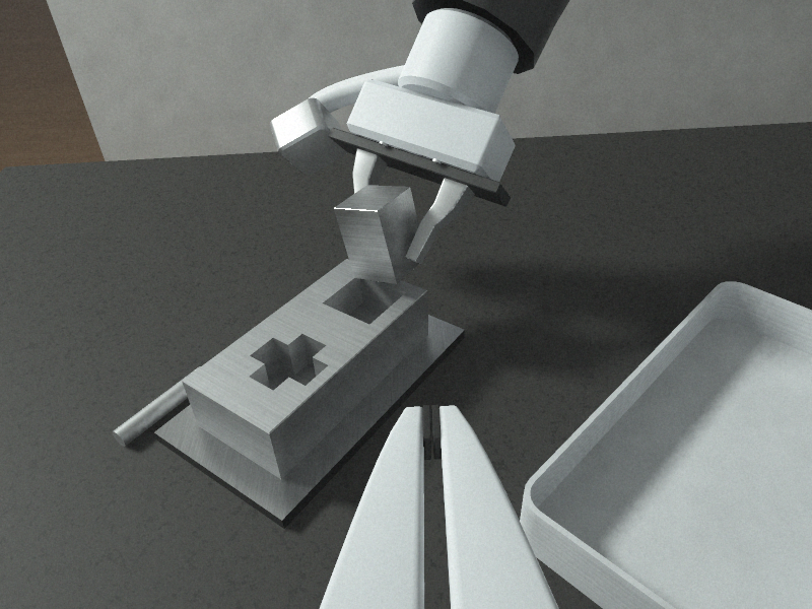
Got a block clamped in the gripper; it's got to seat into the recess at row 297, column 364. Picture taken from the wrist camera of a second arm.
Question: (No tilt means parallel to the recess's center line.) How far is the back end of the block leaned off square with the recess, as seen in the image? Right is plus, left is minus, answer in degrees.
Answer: -10°
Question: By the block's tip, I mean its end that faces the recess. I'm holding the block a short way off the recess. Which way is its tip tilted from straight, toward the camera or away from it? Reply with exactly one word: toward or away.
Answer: toward
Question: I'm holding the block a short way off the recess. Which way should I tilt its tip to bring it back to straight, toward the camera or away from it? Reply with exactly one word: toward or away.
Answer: away
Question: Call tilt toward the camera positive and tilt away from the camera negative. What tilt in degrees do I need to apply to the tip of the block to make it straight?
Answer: -8°
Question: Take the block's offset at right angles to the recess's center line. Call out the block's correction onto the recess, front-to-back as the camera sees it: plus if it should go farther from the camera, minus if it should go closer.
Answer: -17.0 mm
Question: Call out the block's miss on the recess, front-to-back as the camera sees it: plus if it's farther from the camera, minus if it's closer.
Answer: +17.0 mm
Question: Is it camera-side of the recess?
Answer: No.
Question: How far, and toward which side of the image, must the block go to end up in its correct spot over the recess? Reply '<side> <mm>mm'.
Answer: left 15.8mm
